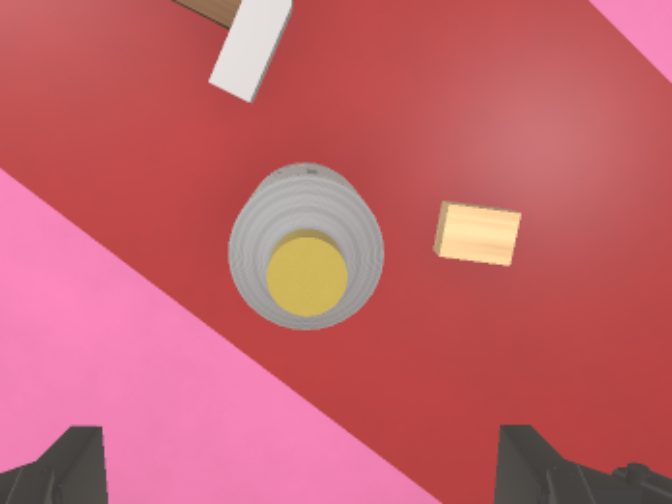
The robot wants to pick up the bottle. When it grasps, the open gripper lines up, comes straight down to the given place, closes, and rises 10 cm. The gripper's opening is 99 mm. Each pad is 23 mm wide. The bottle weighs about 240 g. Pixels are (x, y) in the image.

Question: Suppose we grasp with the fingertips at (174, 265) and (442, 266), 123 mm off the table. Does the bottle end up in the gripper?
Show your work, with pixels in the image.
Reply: Way in: clear.
The fingers overlap it by 17 mm from their tips.
Width at the pads: 27 mm
Once gripped, the pads press on it head-on.
Weight: about 240 g
Center of mass: (305, 239), 1 mm horizontally from the middle of where it's gripped
The pads can hold that.
Answer: Yes
